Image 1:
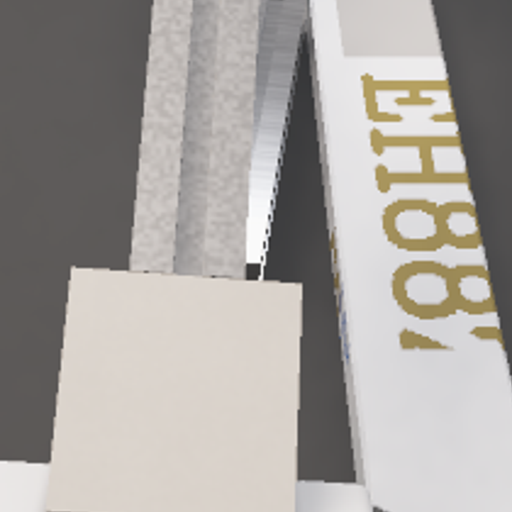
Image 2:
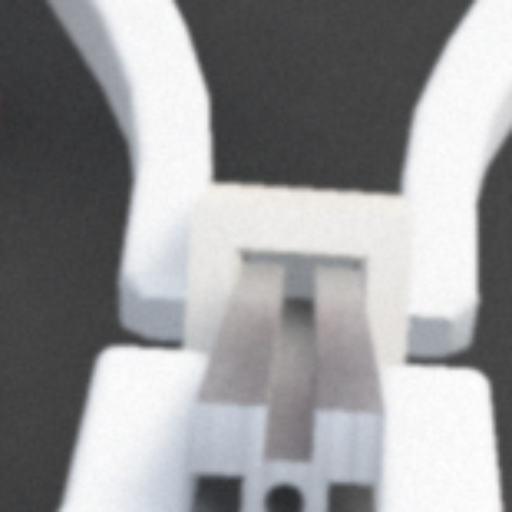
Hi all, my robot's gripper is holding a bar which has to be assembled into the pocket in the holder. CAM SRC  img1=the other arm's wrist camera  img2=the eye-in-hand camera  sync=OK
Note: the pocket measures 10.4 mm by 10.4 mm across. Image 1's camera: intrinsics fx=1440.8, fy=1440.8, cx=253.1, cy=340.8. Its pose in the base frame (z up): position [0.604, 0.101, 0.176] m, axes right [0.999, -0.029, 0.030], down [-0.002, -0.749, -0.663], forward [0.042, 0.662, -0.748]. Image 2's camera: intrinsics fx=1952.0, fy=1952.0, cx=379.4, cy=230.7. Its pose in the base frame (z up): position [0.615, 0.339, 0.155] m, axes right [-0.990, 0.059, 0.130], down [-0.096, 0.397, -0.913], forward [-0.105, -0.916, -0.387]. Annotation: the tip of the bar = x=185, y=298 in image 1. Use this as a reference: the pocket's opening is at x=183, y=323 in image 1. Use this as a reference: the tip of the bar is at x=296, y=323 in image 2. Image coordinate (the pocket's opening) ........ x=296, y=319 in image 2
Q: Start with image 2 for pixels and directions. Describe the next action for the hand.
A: It's lined up and straight, so guide it straight in.
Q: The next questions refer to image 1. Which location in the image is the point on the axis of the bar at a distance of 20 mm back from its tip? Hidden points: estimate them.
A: x=198, y=110
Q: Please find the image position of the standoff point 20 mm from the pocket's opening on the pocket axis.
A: x=197, y=132
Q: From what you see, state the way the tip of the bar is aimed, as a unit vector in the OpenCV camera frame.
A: [-0.04, 0.91, -0.41]
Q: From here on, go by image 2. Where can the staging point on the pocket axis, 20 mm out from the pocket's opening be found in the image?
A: x=294, y=356
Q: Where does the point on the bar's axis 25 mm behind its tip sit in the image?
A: x=293, y=373
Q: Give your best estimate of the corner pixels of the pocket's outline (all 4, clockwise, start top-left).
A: x=240, y=255, x=360, y=263, x=352, y=382, x=233, y=374
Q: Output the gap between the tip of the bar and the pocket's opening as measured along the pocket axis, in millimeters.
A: 2.4 mm
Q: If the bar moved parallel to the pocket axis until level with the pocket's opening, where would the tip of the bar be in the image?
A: x=296, y=319
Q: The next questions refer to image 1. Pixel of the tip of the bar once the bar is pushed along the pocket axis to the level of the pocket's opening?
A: x=183, y=323
